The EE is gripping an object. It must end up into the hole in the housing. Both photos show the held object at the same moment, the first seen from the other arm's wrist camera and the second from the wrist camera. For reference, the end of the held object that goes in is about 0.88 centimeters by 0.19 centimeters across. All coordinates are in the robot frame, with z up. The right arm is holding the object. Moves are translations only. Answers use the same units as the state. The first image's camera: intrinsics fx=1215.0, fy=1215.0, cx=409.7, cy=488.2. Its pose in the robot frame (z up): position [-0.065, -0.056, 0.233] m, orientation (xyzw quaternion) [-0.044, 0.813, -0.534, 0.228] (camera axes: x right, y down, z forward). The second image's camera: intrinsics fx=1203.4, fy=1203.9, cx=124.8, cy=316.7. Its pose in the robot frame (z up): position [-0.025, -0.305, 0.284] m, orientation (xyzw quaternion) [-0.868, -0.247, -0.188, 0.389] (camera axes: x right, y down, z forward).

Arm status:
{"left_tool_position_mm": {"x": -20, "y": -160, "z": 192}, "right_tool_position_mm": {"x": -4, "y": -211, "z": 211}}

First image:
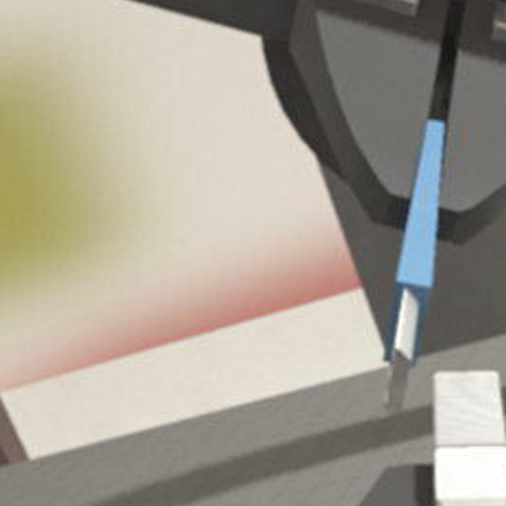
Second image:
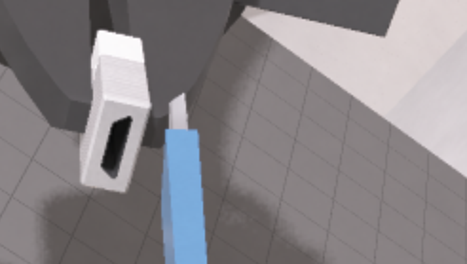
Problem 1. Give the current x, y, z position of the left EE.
{"x": -20, "y": -160, "z": 192}
